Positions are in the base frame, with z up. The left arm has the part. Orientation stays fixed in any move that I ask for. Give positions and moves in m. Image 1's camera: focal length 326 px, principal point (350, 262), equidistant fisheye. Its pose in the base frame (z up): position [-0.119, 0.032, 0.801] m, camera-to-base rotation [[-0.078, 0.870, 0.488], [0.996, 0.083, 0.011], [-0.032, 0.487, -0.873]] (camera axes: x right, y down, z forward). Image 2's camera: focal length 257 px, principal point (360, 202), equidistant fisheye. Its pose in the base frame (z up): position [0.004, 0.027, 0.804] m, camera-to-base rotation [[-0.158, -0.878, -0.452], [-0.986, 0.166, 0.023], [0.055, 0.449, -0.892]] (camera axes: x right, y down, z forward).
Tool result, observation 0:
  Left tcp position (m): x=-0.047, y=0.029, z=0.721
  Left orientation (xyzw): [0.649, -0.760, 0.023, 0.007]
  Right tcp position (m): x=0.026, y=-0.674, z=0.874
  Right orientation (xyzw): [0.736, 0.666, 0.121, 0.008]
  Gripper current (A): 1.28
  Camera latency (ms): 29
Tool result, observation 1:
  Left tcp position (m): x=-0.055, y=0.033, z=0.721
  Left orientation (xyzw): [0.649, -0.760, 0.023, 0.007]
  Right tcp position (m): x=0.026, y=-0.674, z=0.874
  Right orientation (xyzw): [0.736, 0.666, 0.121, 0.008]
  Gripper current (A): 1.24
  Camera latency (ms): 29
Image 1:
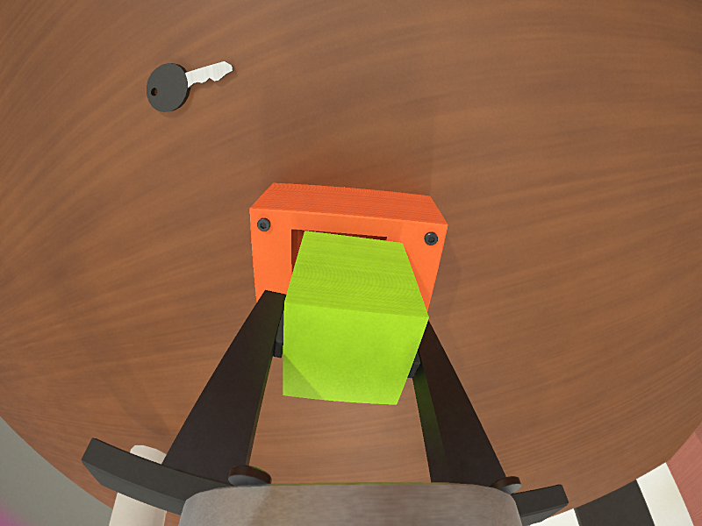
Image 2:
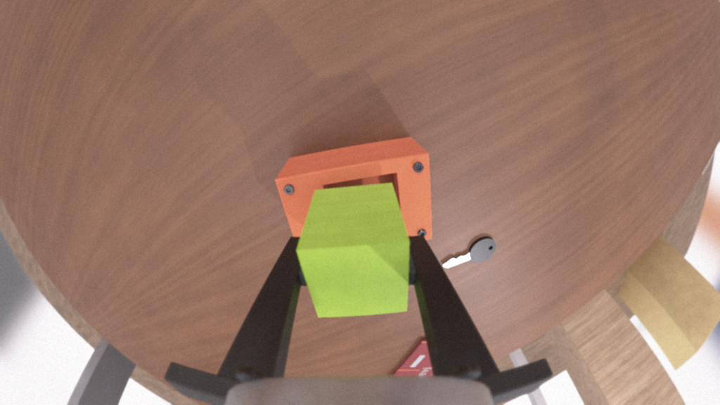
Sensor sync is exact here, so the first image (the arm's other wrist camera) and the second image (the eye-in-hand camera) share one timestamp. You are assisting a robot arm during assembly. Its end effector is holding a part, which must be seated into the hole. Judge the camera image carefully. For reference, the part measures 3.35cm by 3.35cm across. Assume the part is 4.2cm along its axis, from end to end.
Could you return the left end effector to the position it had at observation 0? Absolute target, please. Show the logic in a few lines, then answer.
Now at x=-0.055, y=0.033, z=0.721
Move by x=0.008, y=-0.004, z=0.000
x: -0.055 + 0.008 = -0.047
y: 0.033 - 0.004 = 0.029
z: 0.721 + 0.000 = 0.721
Final answer: x=-0.047, y=0.029, z=0.721
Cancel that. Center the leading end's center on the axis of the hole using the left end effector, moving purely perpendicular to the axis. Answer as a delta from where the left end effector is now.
x=0.001, y=-0.004, z=0.000
